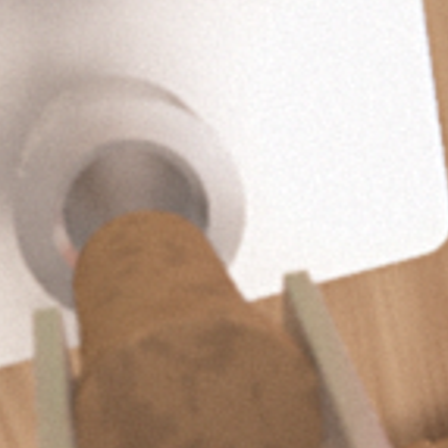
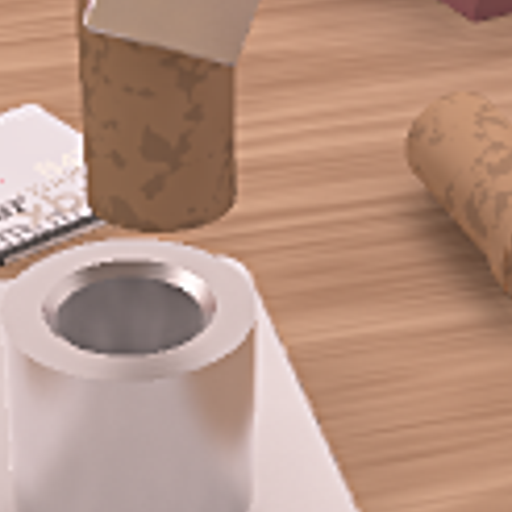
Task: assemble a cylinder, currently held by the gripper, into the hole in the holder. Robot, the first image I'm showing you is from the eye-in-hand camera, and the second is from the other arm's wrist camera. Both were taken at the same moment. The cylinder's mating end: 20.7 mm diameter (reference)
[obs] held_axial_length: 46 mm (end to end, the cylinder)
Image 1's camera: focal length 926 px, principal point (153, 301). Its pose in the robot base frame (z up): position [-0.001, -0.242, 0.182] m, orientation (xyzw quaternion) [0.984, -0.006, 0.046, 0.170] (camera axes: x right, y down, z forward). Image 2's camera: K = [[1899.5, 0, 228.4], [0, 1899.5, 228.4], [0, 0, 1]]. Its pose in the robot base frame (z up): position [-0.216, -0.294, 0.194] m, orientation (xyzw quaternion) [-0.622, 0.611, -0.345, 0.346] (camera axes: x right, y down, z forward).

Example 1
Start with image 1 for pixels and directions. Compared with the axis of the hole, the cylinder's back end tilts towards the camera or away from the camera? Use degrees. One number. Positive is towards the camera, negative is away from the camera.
0
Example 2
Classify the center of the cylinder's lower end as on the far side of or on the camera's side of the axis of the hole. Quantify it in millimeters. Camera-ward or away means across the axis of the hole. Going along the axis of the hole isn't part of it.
4.8 mm to the far side
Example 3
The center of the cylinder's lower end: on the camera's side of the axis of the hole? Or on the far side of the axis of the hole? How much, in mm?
4.8 mm to the far side
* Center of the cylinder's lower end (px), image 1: (147, 282)
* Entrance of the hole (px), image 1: (131, 217)
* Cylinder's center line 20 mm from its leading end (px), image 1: (165, 333)
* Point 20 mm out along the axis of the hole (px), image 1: (142, 254)
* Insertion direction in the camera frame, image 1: [-0.09, -0.33, 0.94]
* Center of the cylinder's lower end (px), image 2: (161, 195)
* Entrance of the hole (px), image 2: (129, 306)
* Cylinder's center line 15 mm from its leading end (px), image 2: (158, 97)
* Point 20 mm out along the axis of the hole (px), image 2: (126, 184)
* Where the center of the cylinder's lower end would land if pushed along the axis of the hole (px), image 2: (162, 303)
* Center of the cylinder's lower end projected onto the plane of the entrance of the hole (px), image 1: (137, 246)
